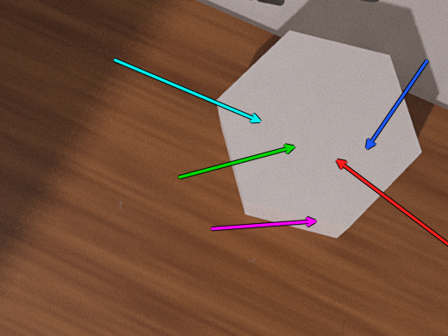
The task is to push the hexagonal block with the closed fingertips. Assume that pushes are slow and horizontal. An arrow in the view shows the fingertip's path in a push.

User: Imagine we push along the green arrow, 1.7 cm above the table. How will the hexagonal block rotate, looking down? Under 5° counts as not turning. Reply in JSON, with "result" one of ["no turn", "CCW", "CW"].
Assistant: {"result": "no turn"}
